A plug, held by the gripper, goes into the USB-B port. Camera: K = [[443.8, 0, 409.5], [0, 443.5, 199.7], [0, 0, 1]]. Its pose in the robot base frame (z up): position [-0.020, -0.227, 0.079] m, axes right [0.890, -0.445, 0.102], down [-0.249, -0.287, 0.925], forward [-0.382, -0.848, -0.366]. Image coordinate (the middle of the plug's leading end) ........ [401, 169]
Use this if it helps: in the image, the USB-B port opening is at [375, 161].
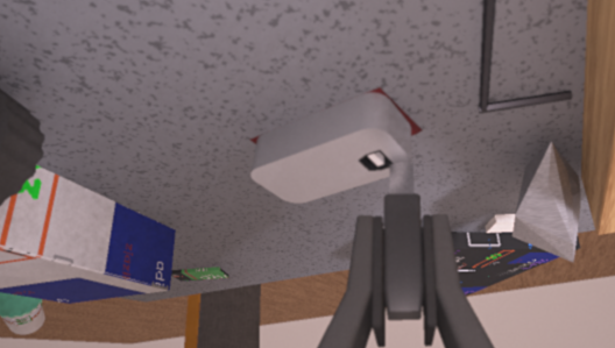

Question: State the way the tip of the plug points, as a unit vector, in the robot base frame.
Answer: [0.00, -0.17, -0.99]
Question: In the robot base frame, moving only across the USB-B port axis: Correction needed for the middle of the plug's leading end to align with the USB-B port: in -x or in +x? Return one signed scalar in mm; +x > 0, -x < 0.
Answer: -6
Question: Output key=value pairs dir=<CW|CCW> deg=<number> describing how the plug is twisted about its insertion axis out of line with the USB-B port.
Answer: dir=CW deg=27
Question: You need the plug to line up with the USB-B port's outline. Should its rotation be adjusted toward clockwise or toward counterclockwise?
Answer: It should be adjusted toward counterclockwise.
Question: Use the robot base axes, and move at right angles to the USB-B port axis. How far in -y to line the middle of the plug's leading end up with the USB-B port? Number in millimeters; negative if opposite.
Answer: -6
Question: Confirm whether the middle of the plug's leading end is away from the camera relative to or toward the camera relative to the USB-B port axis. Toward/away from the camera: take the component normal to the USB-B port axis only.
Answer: Away
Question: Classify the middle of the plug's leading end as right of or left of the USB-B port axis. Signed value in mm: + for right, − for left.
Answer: 8
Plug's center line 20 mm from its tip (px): [402, 225]
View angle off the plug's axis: 56°
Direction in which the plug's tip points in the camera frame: [-0.02, -0.86, 0.50]
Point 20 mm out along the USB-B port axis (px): [374, 218]
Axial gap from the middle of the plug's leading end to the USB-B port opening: 1 mm
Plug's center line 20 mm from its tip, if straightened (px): [402, 225]
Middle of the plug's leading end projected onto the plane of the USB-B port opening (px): [401, 166]
